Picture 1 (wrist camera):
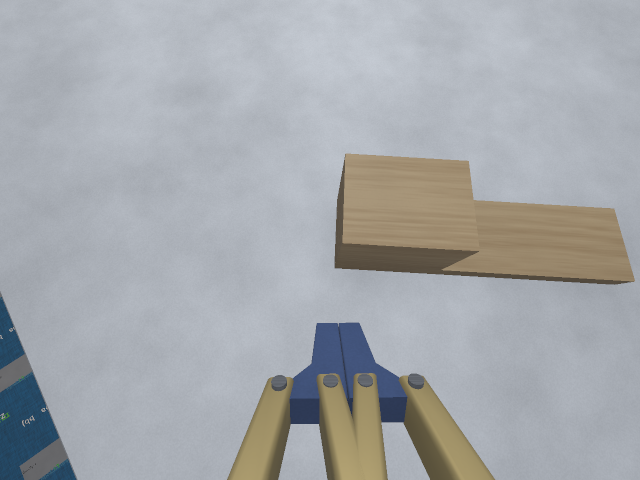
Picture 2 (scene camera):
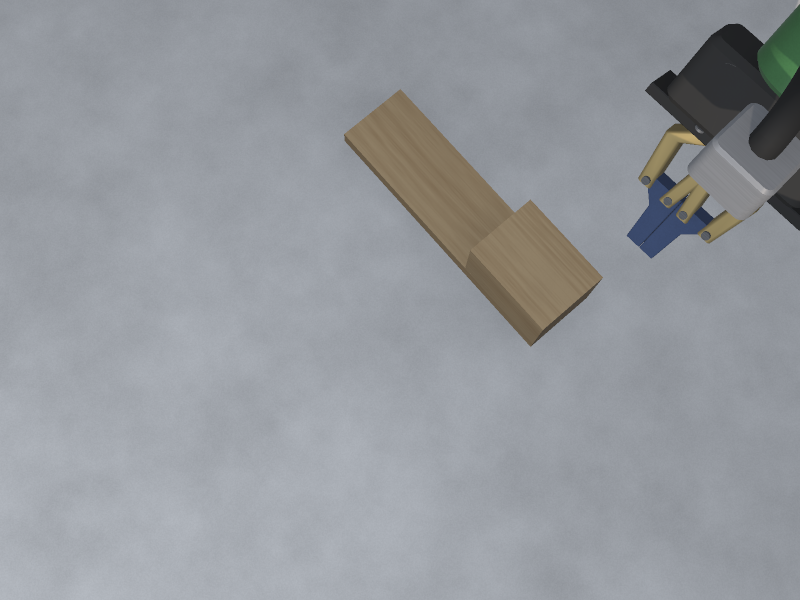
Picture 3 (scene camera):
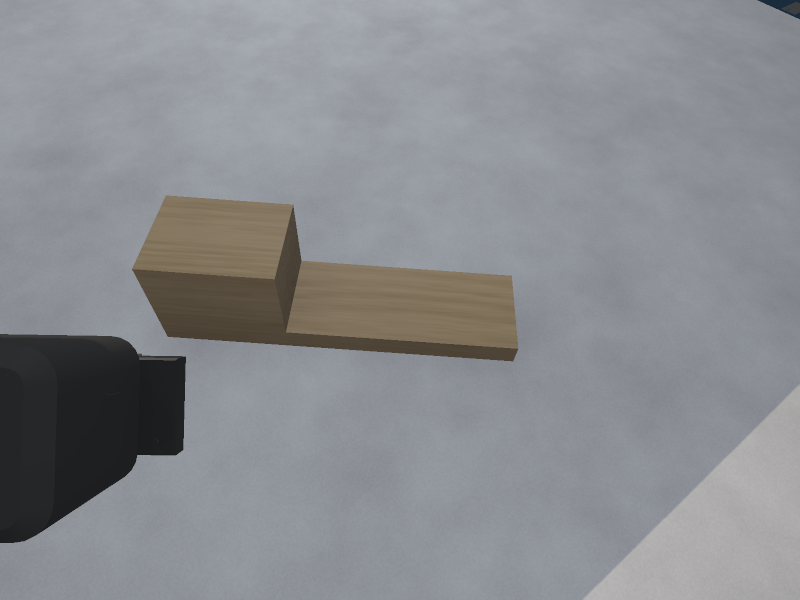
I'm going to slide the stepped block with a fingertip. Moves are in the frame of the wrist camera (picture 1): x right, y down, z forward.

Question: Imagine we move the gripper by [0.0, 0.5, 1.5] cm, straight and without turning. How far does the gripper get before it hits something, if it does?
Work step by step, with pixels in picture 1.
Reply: Path of the gripper's tip: [337, 332] to [335, 332]
Height above the table: 3.0 cm to 1.4 cm
Nothing is in the way.
Answer: All the way
